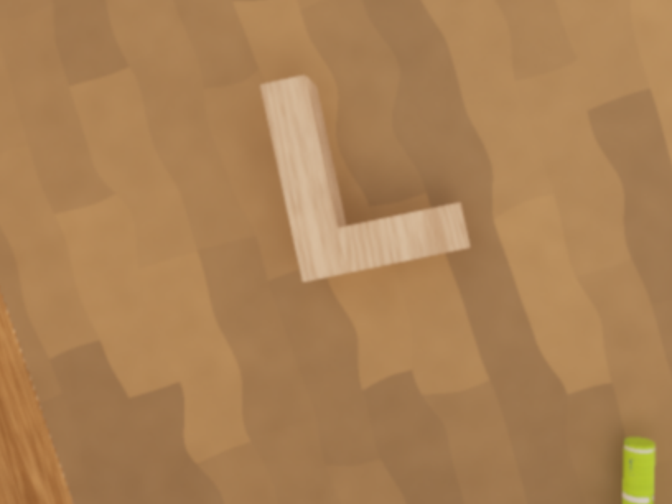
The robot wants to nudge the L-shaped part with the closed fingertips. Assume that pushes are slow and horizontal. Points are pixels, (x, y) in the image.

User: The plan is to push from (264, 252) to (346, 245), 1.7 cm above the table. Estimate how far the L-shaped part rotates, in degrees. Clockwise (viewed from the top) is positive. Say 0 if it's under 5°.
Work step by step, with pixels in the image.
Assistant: In the image, it goes mostly right.
The center of mass is at (346, 203).
The push's line passes below the center of mass.
Pushing right, below the center of mass, turns it counterclockwise.
Answer: -23
